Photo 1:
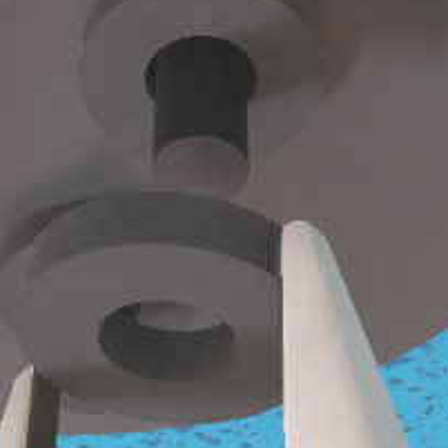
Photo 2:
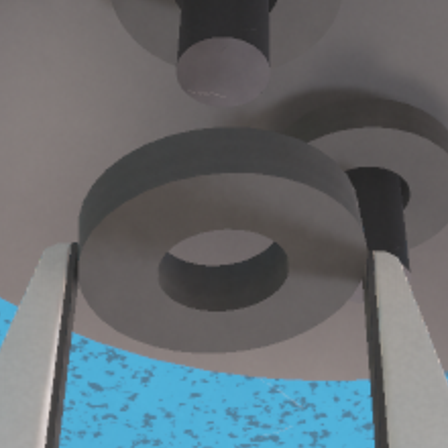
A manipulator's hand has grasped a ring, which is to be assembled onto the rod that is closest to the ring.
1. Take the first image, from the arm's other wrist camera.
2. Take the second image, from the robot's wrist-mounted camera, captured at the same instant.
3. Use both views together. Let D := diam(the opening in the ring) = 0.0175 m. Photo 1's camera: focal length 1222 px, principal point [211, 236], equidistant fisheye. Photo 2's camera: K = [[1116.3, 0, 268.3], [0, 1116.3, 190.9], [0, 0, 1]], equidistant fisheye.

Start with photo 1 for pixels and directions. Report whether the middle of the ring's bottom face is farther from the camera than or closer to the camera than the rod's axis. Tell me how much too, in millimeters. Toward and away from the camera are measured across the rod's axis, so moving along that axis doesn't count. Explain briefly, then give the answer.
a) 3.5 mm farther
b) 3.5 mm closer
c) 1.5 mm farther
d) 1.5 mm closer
Photo 1: leading end at [174, 291], rod at [200, 172]
Photo 2: leading end at [218, 225], rod at [223, 73]
Let g be the gap along the axis, d the offset away from photo 1's camera, and s the offset to the right in photo 1
s ≈ -3.3 mm
In photo 1 it looks 15.1 mm out along the axis: 0.69 g + 0.72 d + 0.01 s = 15.1
In photo 2 it looks 20.7 mm out along the axis: 0.67 g - 0.56 d - 0.49 s = 20.7
Solving: g = 25.6 mm, d = -3.5 mm
So: b
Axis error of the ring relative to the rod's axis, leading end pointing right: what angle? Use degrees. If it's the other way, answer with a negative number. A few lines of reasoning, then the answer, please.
Leading end at [174, 291]
10 mm back along its center line: [166, 356]
If it were straight, that would be at [172, 353]
The difference has a component of 5.9 px left
At about 8.23 px/mm, that's 5.9 / 8.23 = 0.7 mm
Its rear end leans asin(0.7 / 10) = 4° that way, so its leading end points right
So: 4
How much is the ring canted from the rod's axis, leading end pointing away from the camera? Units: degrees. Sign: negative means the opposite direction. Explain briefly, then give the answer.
Leading end at [174, 291]
10 mm back along its center line: [166, 356]
If it were straight, that would be at [172, 353]
The difference has a component of 3.1 px farther from the camera
At about 5.03 px/mm, that's 3.1 / 5.03 = 0.6 mm
Its rear end leans asin(0.6 / 10) = 3° that way, so its leading end points closer to the camera
So: -3
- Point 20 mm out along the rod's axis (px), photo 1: [199, 277]
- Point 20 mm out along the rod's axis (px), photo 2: [219, 170]
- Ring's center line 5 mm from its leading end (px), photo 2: [221, 254]
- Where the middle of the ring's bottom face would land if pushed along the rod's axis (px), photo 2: [222, 97]
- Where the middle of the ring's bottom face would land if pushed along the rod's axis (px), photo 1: [177, 153]
